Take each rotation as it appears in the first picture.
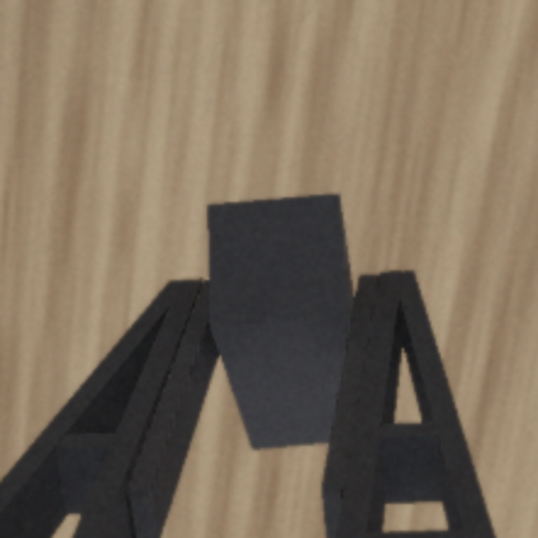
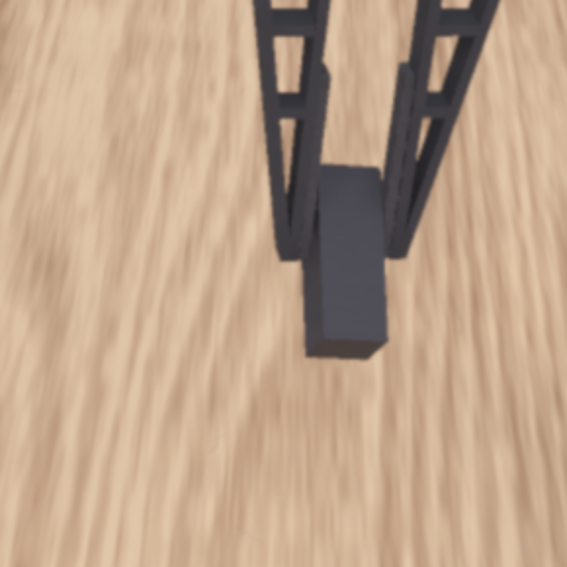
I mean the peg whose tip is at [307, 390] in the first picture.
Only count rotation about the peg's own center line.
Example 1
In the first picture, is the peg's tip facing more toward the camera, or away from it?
Away

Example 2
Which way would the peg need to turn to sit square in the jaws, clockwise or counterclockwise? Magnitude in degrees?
4.5° clockwise
